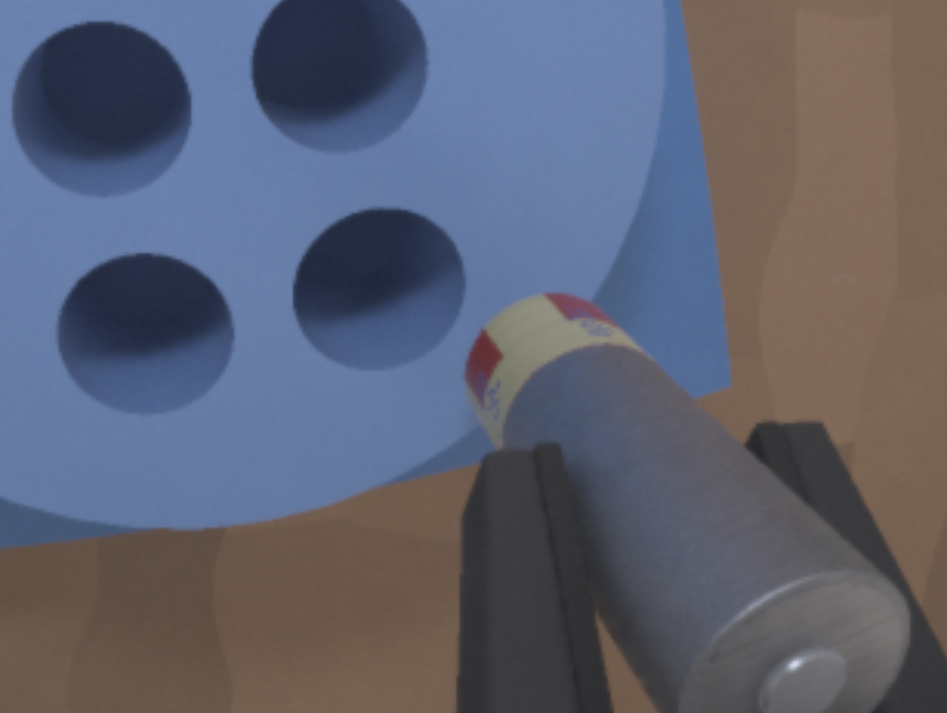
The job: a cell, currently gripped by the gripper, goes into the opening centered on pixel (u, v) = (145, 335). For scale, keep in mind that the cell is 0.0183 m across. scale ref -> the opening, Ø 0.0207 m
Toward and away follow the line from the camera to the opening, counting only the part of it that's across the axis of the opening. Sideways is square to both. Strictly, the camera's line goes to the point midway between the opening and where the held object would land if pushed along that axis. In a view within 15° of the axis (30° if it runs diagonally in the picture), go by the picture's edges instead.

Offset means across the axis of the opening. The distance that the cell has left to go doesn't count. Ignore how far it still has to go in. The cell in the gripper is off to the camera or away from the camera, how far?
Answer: Away from the camera, 19.6 mm.
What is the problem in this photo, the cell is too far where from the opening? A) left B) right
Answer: B
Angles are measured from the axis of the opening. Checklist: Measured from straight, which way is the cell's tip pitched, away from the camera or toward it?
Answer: The tip is pitched 2° toward the camera.
